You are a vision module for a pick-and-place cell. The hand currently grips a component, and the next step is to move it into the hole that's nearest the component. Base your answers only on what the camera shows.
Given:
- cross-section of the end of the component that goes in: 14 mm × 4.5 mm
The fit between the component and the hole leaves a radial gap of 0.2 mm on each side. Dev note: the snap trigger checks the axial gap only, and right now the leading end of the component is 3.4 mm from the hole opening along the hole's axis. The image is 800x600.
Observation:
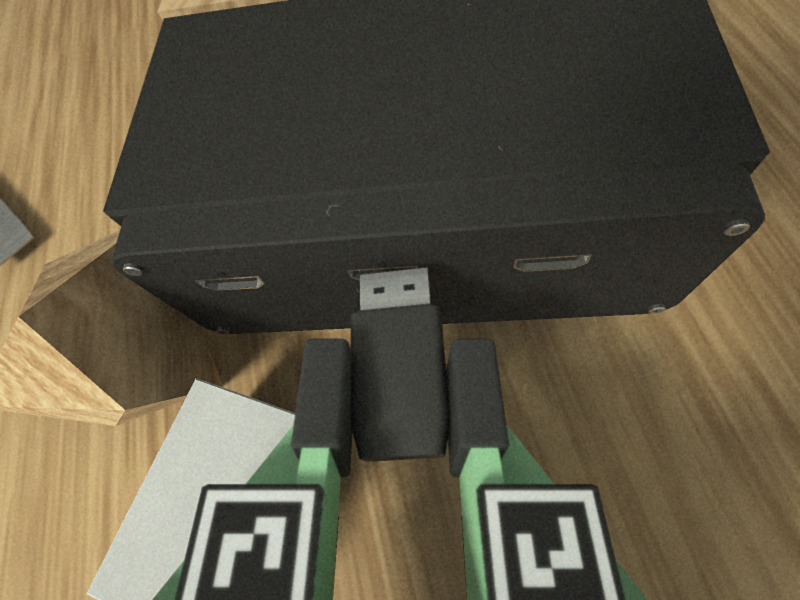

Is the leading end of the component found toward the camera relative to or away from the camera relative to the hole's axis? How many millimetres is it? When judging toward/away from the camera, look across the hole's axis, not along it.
toward, 6.3 mm
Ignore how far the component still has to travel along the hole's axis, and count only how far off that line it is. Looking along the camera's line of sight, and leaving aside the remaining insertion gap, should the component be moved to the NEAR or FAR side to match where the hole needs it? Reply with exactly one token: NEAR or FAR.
FAR
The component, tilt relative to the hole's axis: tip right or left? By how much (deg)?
left, 3°
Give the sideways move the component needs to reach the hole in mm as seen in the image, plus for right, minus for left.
-2.4 mm
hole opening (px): (384, 274)
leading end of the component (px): (395, 275)
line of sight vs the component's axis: 63°
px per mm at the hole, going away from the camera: 2.0
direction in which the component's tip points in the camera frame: [-0.04, -0.91, 0.41]
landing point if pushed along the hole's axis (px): (395, 260)
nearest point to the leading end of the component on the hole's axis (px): (383, 287)
